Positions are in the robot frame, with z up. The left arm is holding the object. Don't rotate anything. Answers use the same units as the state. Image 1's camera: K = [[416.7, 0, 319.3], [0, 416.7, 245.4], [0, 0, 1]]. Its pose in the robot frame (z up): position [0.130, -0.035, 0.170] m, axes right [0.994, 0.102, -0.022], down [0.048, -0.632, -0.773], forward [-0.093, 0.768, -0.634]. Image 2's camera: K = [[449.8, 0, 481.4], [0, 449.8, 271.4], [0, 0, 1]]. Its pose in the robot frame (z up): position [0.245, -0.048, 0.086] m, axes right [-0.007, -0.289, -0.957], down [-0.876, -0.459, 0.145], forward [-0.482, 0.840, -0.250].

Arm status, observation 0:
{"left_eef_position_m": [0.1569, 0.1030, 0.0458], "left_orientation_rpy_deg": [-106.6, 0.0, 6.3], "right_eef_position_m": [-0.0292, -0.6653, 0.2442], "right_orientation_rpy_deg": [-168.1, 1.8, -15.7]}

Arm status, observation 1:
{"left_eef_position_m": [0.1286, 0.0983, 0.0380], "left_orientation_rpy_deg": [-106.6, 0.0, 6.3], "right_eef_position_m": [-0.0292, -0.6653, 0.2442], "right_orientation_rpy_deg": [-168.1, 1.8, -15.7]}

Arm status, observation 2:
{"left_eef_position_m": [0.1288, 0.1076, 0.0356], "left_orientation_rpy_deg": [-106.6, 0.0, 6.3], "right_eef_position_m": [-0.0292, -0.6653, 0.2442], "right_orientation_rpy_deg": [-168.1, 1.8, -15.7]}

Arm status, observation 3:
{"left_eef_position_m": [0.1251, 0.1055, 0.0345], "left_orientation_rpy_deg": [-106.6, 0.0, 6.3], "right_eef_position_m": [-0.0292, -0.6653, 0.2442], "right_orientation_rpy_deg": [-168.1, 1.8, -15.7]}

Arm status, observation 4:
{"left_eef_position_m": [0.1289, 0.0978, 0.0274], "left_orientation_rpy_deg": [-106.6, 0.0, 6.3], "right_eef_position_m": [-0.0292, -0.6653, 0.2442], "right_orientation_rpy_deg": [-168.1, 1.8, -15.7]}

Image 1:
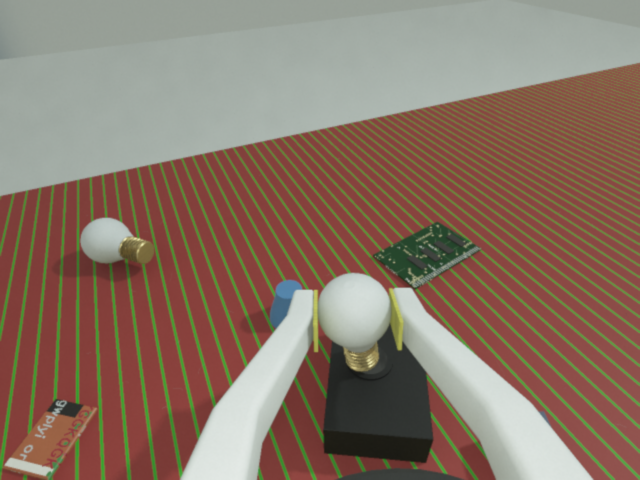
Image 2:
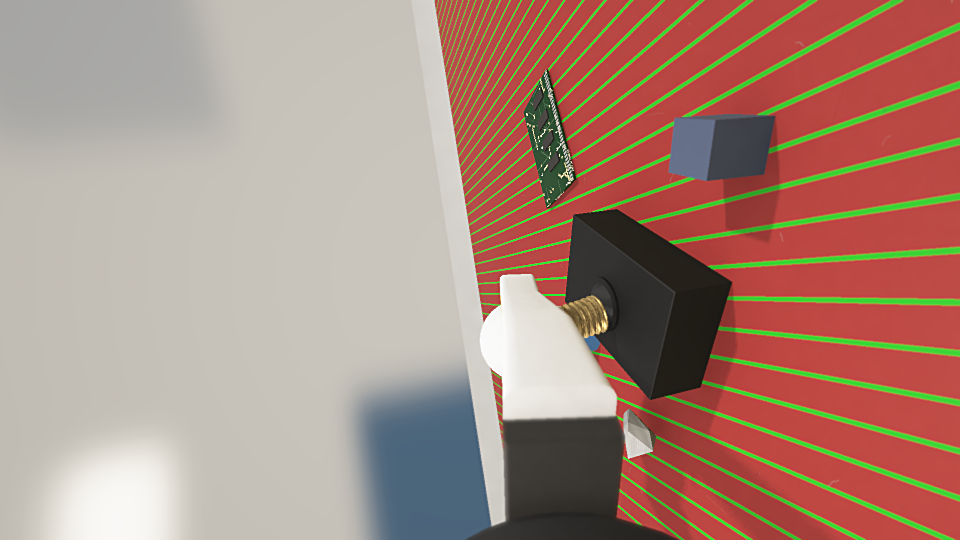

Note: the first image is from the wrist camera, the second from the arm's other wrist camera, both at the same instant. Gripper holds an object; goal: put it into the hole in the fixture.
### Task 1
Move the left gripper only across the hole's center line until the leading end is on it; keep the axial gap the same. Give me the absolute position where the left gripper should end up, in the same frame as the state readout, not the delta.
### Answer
[0.1326, 0.0988, 0.0274]
